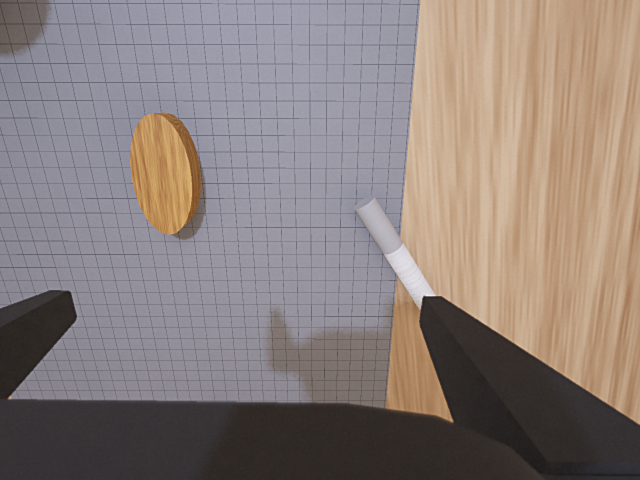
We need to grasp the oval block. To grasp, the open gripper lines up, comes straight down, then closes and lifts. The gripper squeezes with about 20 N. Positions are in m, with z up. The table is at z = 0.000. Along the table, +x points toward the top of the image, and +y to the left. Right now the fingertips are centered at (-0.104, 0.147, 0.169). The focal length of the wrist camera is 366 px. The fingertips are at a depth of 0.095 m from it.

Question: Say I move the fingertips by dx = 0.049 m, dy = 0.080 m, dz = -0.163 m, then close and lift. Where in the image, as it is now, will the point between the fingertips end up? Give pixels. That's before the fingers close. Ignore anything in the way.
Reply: (163, 103)

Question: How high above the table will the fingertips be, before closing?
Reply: 0.006 m

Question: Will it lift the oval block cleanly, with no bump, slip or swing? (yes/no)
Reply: no

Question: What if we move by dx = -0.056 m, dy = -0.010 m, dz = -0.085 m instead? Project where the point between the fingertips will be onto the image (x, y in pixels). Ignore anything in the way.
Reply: (303, 315)

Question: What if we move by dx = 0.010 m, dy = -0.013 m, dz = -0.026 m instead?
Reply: (302, 235)

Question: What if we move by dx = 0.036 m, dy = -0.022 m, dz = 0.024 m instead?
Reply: (341, 194)

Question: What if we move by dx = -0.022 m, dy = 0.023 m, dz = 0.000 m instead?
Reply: (171, 374)

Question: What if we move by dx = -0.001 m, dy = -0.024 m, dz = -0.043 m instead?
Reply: (333, 248)

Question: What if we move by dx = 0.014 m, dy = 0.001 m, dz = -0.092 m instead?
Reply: (278, 181)

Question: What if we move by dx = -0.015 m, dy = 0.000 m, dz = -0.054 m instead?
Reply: (274, 270)
